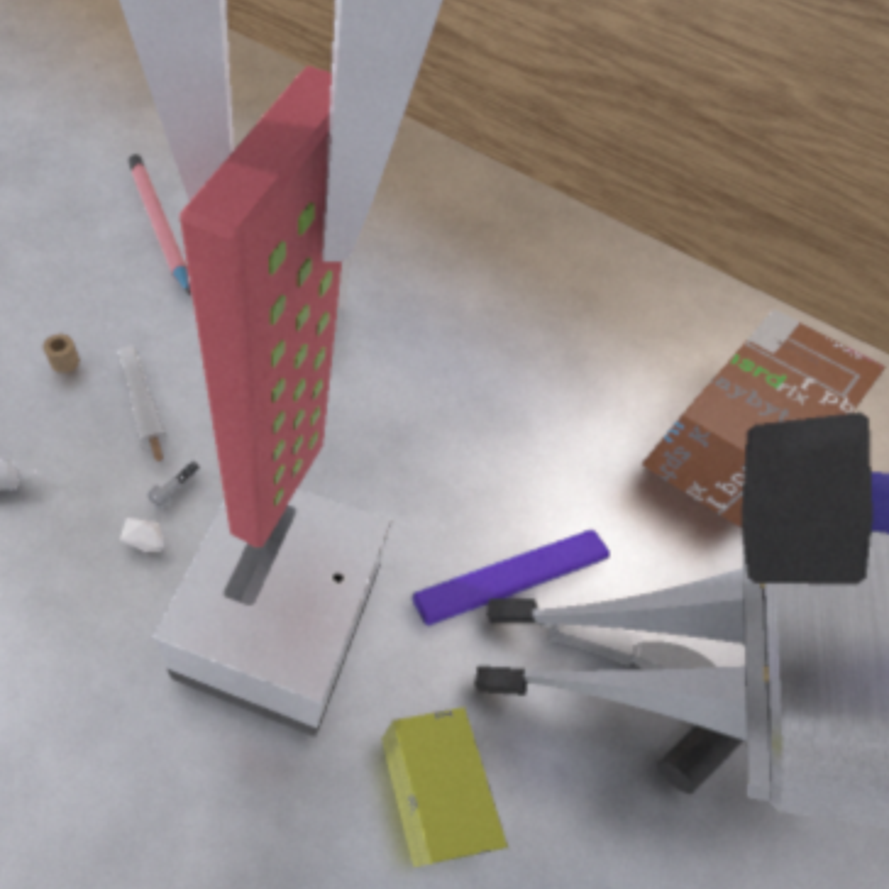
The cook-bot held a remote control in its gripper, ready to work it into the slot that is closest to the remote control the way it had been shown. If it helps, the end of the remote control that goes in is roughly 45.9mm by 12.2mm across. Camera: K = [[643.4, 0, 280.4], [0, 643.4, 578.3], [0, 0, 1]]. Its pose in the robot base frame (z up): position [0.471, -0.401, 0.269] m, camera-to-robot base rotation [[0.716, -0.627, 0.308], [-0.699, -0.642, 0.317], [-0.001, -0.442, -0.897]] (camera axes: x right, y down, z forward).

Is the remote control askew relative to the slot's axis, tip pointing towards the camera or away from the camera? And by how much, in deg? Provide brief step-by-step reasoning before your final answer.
If it were straight, the remote control would be seen about 34° from end-on
It's seen about 31° from end-on
Its tail end leans 34 - 31 = 3° towards the camera, so its tip points away from the camera
Answer: 3 degrees away
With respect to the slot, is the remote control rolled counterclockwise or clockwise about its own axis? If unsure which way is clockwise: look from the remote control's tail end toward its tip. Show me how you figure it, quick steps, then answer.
Across its tip, its midline runs from (265, 482) to (290, 494)
Matched to the slot, that would run from (264, 484) to (291, 493)
So it's rolled about 6° clockwise
Answer: Clockwise
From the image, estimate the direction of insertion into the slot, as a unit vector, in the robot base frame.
[0.00, 0.00, -1.00]
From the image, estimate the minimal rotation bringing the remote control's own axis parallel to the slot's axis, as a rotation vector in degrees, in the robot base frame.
[-2, 2, 0]
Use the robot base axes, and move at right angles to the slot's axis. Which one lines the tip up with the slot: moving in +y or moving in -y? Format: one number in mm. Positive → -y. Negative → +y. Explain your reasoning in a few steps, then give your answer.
Move right ≈ -6.7 mm, along [0.74, -0.67, 0.00]
Move away from the camera ≈ -2.0 mm, along [0.67, 0.74, 0.00]
y: -6.7 × -0.67 + -2.0 × 0.74 = 3.0 mm
Answer: -3.0
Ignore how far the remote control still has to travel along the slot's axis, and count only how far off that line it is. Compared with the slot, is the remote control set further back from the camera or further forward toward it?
Further back
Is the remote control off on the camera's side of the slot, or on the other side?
the other side
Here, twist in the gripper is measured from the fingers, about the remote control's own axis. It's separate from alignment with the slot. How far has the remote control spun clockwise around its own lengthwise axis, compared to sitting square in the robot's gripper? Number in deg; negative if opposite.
+28
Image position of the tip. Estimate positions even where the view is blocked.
(277, 488)
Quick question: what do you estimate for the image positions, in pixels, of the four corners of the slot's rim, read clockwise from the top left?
(268, 498), (298, 508), (253, 607), (221, 595)
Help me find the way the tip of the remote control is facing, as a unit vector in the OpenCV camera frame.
[0.00, 0.40, 0.92]
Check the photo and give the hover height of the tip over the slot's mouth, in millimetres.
38.8
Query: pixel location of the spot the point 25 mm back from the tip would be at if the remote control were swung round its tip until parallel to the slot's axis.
(277, 441)
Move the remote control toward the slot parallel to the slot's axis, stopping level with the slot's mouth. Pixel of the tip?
(278, 545)
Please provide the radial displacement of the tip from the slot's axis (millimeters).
7.0
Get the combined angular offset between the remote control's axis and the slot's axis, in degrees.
3
